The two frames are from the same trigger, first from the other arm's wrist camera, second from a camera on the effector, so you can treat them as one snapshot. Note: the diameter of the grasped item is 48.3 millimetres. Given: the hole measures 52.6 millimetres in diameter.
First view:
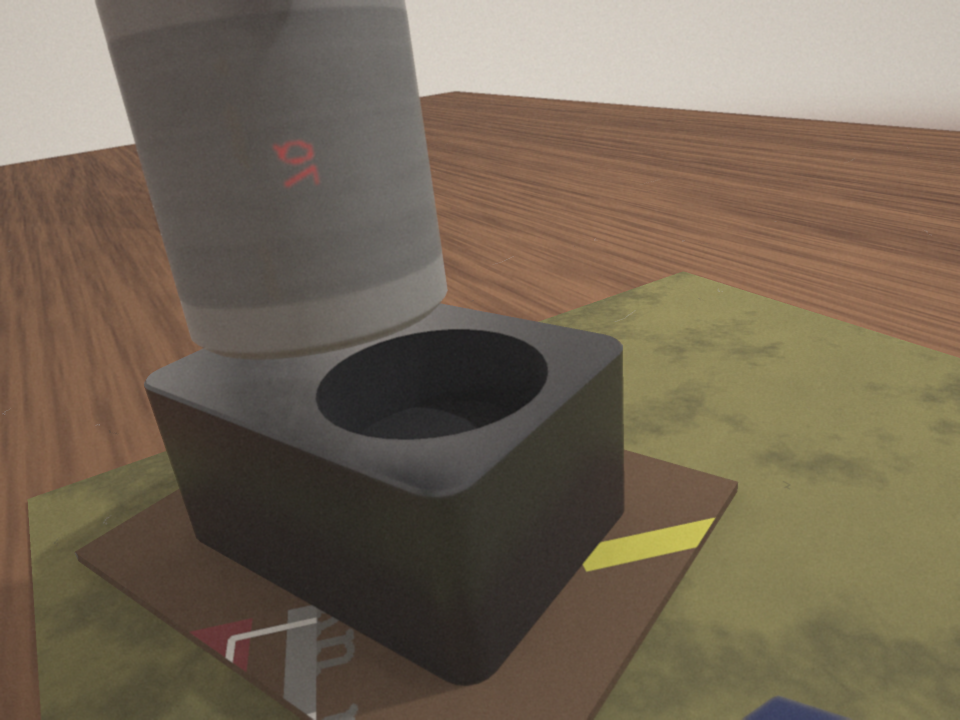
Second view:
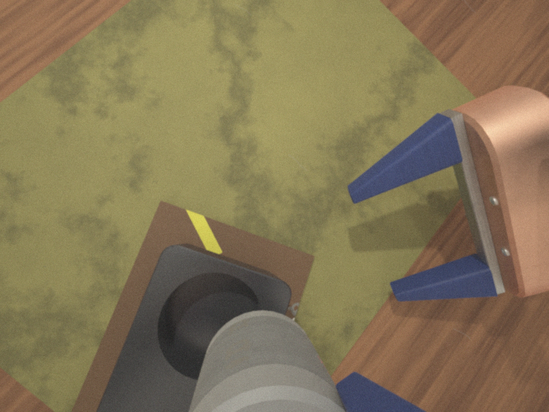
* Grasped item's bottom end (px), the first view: [324, 316]
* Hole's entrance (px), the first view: [432, 376]
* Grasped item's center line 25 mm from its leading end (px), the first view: [296, 183]
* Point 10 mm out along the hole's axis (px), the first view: [426, 336]
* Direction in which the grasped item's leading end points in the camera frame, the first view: [0.12, 0.93, 0.36]
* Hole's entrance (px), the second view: [212, 325]
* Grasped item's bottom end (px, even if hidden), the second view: [260, 365]
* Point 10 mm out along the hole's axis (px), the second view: [211, 331]
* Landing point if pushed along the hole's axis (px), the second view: [254, 345]
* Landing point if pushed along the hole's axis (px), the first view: [346, 422]
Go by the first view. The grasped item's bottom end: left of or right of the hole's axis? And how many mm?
19.8 mm left
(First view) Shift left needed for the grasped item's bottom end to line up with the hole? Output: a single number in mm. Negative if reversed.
-19.8
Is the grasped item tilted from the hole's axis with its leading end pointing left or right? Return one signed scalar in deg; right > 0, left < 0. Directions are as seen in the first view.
+1
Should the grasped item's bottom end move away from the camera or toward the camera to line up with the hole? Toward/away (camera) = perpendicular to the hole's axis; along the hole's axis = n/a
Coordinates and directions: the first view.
Away
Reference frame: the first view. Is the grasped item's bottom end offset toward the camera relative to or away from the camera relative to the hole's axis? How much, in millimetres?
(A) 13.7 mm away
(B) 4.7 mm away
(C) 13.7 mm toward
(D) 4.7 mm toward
C
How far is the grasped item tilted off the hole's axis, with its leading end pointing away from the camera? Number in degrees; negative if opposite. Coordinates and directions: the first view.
-5
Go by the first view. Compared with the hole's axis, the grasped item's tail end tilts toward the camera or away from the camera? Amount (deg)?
5° away
